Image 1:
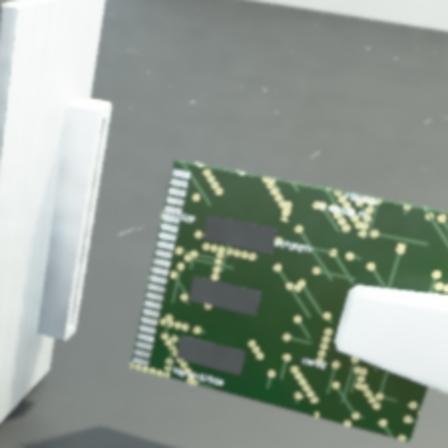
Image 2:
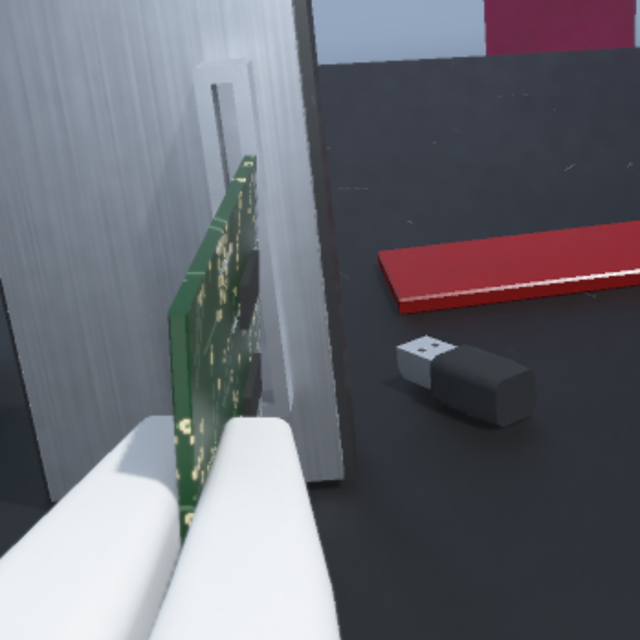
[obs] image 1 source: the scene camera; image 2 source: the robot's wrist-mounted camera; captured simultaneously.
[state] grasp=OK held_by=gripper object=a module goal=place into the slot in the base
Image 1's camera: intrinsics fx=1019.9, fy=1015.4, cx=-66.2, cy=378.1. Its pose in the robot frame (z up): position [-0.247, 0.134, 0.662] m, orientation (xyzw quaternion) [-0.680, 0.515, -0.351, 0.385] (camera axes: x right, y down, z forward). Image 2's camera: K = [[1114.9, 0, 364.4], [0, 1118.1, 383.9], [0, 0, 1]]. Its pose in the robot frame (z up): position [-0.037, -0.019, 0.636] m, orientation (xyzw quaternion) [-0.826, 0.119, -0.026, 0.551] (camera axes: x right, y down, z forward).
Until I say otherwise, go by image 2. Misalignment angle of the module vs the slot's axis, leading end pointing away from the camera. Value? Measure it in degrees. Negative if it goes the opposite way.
0
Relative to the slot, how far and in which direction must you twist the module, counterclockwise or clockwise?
Twist it 6° counterclockwise.
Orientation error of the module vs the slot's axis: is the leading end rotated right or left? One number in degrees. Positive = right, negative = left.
0
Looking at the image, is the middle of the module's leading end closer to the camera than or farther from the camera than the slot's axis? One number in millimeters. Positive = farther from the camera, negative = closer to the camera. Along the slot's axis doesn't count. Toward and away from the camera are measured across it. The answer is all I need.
5.1
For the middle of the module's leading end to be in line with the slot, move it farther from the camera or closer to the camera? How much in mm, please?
closer, 5.1 mm
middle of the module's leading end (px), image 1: (151, 267)
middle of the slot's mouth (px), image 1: (86, 227)
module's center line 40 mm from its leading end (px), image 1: (335, 309)
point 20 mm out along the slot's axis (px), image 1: (173, 246)
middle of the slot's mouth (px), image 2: (244, 253)
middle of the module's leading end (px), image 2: (254, 329)
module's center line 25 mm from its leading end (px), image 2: (235, 402)
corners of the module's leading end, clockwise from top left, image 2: (244, 158), (256, 158), (263, 480), (252, 480)
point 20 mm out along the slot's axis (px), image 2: (229, 296)
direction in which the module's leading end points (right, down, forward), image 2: [0.00, -0.39, 0.92]
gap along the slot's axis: 15.7 mm
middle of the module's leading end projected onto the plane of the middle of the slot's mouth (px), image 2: (263, 293)
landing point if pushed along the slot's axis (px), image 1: (85, 251)
